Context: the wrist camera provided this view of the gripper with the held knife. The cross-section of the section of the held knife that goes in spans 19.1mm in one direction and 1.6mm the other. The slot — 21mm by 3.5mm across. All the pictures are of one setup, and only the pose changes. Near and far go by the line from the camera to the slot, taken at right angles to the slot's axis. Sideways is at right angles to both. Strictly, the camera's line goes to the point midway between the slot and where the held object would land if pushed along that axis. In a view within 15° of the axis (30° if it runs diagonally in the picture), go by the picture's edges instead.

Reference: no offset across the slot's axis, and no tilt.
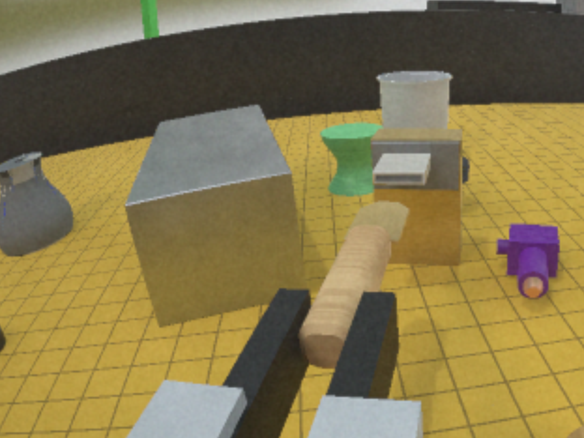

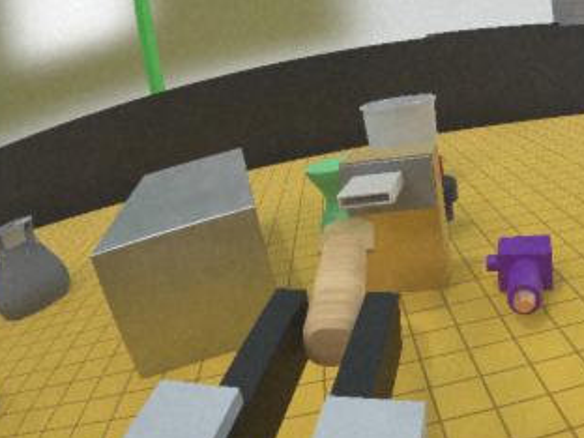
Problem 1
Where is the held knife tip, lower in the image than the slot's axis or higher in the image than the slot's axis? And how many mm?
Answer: Lower, 5.0 mm
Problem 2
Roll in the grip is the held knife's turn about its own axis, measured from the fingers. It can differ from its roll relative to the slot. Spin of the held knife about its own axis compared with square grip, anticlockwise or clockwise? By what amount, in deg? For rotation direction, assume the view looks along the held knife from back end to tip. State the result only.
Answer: 0 deg
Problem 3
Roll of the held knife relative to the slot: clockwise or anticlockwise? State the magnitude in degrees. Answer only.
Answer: Clockwise, 7 deg
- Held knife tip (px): (350, 219)

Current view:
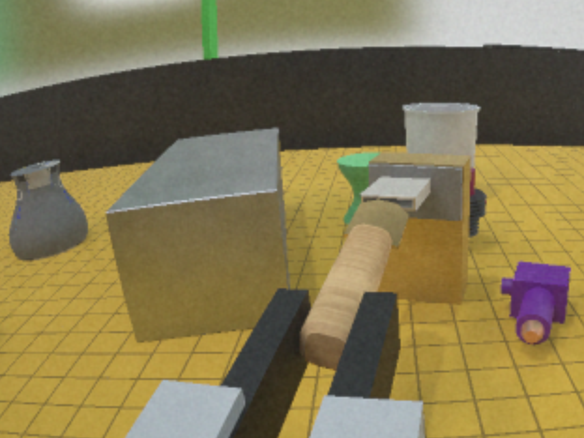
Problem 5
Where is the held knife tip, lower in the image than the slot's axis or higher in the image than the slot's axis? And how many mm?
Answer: Higher, 1.7 mm
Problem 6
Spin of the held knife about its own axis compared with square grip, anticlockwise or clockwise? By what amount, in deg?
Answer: Clockwise, 14 deg
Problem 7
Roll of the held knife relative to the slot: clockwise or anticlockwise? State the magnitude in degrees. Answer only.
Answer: Clockwise, 14 deg
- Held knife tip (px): (387, 202)

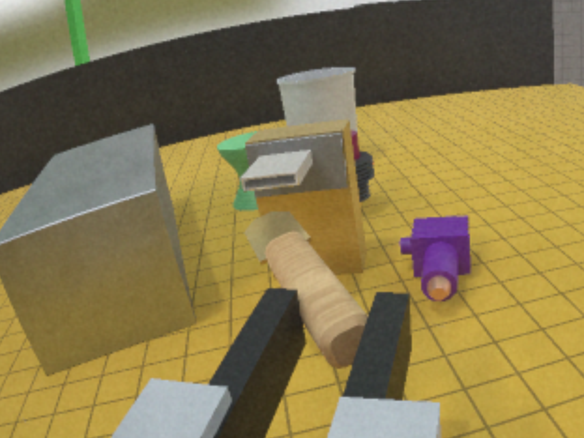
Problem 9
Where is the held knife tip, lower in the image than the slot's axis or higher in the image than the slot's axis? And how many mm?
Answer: Lower, 12.9 mm
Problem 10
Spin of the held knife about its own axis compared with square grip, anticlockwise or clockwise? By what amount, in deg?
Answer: Anticlockwise, 12 deg
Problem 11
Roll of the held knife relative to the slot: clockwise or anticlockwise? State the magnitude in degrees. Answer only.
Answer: Anticlockwise, 9 deg
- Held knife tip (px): (262, 216)

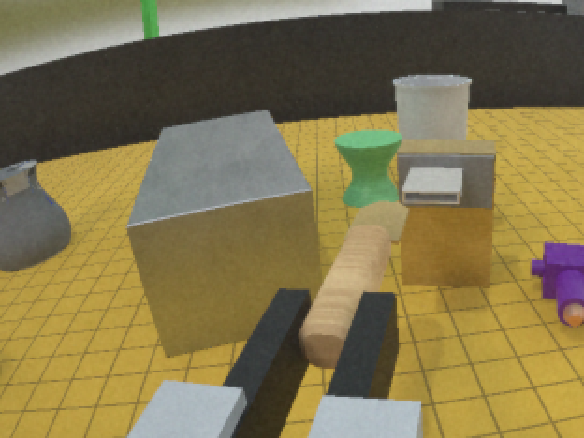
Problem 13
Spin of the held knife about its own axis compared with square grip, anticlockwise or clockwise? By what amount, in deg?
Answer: 0 deg
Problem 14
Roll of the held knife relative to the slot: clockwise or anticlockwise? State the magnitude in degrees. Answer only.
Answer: 0 deg
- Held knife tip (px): (387, 202)

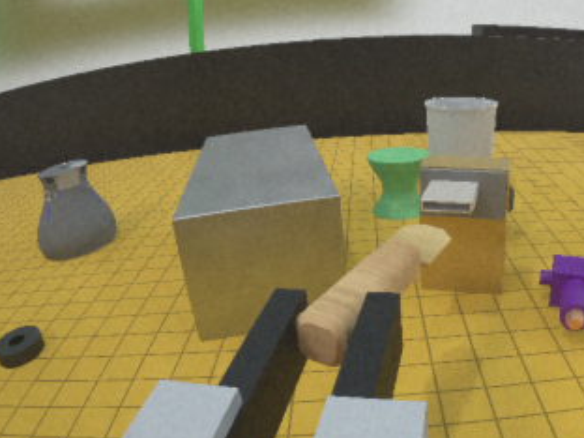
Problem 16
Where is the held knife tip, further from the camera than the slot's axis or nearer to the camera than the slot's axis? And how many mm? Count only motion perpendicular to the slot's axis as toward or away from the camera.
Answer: Nearer, 1.4 mm
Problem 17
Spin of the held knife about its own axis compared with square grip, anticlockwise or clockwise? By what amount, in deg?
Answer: Clockwise, 10 deg
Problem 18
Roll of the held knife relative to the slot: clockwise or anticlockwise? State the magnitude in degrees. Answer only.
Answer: Clockwise, 10 deg
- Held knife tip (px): (433, 227)

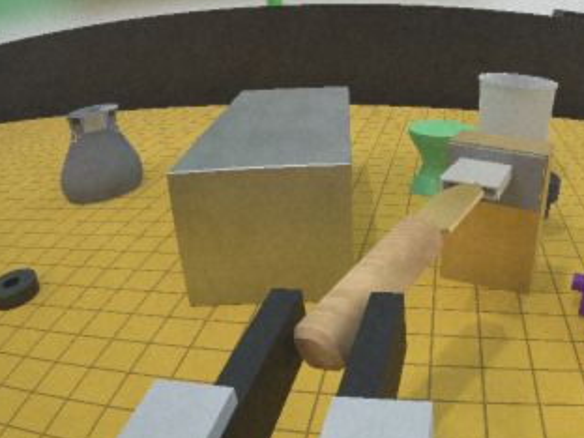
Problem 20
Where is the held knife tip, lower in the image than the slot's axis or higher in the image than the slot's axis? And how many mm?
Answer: Higher, 4.4 mm
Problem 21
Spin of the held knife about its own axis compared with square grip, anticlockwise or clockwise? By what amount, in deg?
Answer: Anticlockwise, 17 deg
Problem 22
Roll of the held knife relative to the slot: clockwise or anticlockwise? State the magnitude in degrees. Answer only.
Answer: Anticlockwise, 18 deg
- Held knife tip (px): (468, 184)

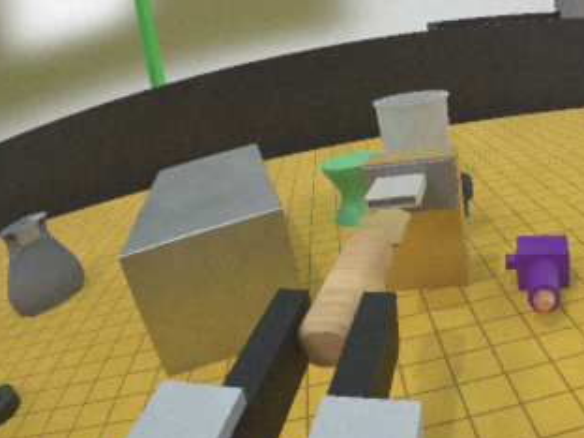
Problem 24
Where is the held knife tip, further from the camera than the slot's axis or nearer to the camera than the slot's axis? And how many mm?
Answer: Nearer, 3.3 mm
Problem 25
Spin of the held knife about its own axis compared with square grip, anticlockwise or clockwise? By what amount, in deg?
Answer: Anticlockwise, 6 deg
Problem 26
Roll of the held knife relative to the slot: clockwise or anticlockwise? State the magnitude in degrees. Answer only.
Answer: Clockwise, 1 deg
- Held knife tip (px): (389, 210)
